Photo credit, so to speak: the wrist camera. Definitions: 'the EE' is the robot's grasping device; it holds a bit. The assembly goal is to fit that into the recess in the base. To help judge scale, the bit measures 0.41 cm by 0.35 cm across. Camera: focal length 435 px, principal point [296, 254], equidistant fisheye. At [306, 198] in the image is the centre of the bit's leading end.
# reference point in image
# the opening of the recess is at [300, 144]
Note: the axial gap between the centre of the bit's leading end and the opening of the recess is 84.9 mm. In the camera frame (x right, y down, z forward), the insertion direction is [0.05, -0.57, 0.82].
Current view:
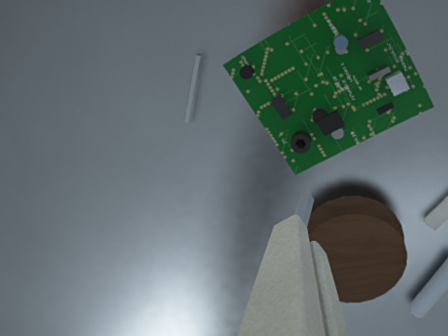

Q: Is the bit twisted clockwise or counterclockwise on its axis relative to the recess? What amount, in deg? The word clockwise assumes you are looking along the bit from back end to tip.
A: Can't tell exactly from this view: probably between 21.0 degrees clockwise and 7.0 degrees counterclockwise. A closer look or another angle would help.
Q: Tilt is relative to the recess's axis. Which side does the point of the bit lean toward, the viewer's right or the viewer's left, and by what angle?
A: The viewer's right, 6.3°
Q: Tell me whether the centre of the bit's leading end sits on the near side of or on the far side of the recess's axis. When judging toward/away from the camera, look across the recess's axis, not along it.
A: near side
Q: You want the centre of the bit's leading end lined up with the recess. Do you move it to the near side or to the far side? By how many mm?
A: far side, 15.9 mm
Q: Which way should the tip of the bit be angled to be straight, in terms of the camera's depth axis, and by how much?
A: Away from the camera, 7.2°
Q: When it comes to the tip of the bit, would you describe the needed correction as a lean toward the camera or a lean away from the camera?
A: Away
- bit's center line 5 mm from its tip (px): [303, 209]
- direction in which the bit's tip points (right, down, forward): [0.17, -0.65, 0.74]
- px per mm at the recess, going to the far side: 2.0
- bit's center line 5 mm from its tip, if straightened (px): [305, 207]
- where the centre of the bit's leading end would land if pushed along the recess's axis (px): [312, 111]
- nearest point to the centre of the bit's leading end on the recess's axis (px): [287, 246]
